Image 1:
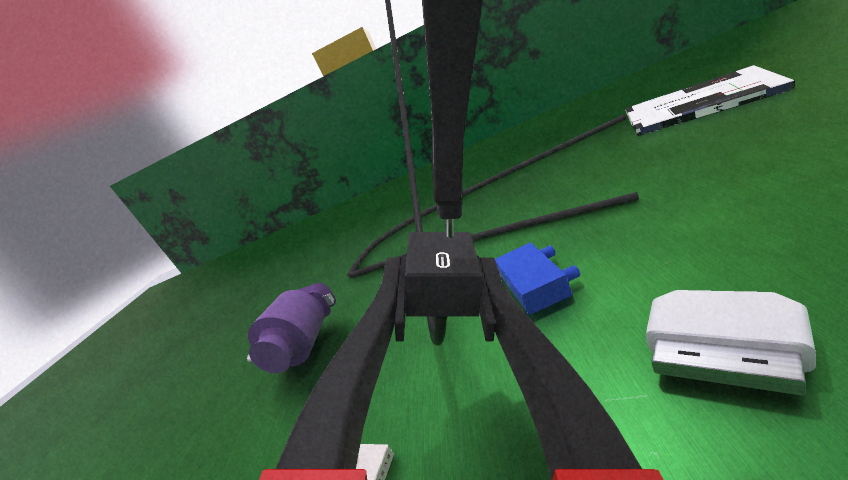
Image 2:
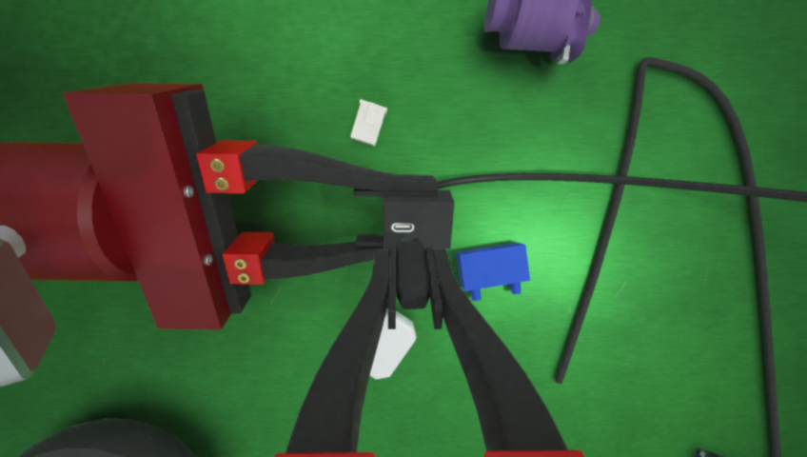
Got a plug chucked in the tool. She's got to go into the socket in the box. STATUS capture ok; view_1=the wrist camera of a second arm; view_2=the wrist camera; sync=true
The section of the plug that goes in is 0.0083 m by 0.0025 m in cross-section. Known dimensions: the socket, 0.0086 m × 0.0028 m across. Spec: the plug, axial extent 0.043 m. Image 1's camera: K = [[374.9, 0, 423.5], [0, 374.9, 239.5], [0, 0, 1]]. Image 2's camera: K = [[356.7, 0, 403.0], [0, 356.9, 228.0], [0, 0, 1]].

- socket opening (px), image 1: [442, 259]
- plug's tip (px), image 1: [449, 232]
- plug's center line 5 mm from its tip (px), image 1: [449, 218]
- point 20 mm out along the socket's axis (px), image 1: [444, 202]
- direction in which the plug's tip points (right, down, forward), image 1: [0.03, 0.90, 0.44]
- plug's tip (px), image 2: [409, 240]
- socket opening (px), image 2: [402, 227]
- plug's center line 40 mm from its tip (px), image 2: [413, 296]
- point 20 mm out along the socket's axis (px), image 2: [403, 250]
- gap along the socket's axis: 8.6 mm
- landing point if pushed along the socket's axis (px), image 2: [408, 231]
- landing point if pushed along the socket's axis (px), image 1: [448, 256]
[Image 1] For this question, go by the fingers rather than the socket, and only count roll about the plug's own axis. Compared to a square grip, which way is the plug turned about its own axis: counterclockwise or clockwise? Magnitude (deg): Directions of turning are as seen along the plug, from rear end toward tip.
counterclockwise, 3°
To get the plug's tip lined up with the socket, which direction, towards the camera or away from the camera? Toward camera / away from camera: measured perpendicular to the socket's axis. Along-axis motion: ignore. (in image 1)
towards
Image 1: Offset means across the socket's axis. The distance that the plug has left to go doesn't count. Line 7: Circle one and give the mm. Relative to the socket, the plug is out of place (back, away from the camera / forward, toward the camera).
Back, away from the camera, 2.8 mm
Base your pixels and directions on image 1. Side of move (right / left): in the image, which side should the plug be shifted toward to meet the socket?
Left
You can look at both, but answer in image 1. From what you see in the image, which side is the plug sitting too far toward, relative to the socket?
The right
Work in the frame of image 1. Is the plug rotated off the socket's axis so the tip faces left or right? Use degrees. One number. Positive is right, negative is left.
2
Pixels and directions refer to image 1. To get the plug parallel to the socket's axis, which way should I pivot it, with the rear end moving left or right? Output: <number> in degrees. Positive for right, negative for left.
2
